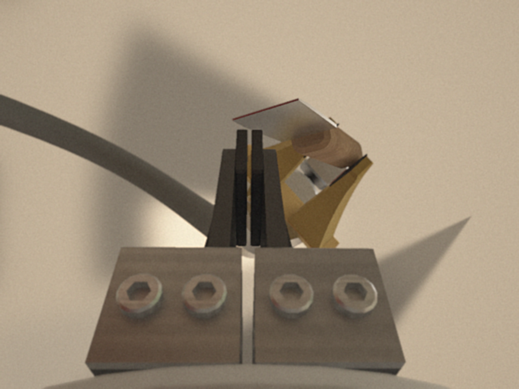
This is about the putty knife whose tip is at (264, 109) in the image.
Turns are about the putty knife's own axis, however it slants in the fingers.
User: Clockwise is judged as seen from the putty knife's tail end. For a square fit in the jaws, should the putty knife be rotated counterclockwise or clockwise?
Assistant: Clockwise

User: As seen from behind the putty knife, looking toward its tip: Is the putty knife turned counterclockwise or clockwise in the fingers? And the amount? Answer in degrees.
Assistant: Counterclockwise, 30°

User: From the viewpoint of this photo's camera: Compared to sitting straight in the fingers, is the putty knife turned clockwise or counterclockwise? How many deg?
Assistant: Clockwise, 30°
